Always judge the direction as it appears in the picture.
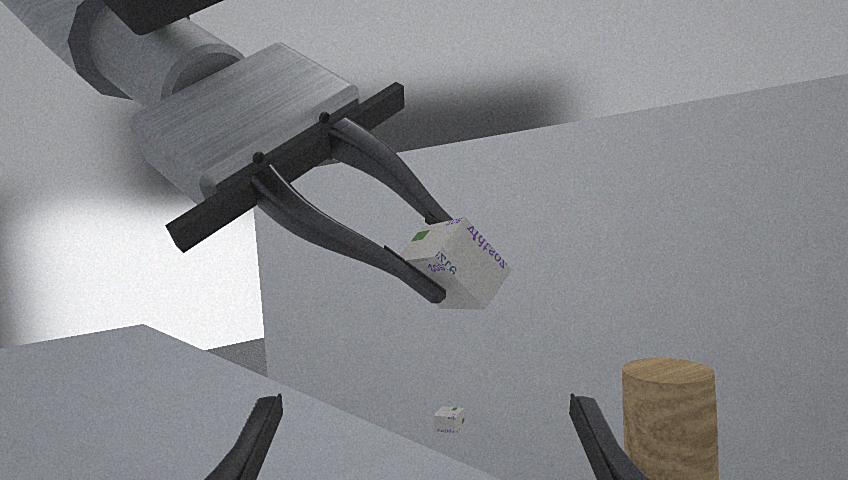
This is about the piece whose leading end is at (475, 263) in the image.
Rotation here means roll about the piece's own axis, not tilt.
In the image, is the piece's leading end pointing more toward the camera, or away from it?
Toward

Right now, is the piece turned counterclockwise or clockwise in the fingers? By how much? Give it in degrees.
11 deg counterclockwise
